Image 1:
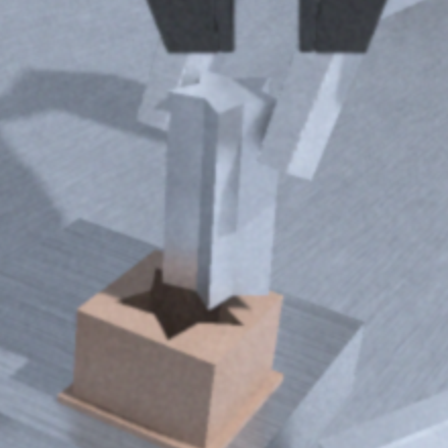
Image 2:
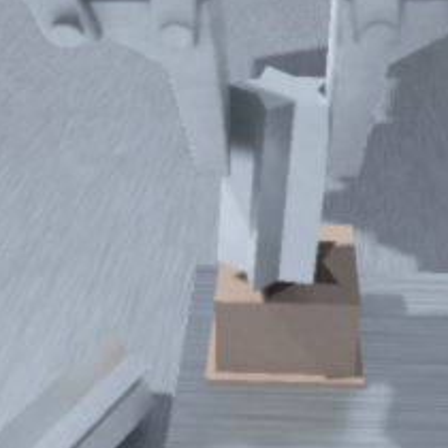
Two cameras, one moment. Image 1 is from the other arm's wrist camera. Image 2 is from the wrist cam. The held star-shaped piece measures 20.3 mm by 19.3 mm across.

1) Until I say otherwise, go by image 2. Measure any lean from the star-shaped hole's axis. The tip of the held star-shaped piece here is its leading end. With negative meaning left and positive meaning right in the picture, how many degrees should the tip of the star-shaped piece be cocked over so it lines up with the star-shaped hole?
2.8°
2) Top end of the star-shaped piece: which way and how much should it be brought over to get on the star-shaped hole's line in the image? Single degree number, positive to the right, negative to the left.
-2.8°
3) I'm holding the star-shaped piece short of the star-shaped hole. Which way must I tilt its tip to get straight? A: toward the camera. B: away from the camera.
B
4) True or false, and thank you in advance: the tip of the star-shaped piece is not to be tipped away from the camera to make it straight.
False
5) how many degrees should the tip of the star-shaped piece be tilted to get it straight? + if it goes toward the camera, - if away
-1.8°
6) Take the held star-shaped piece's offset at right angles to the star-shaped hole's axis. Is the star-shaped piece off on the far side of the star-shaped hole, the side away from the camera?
No
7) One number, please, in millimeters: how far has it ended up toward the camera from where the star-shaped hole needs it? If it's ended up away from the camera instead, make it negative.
+5.9 mm
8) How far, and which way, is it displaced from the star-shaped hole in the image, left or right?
4.0 mm left
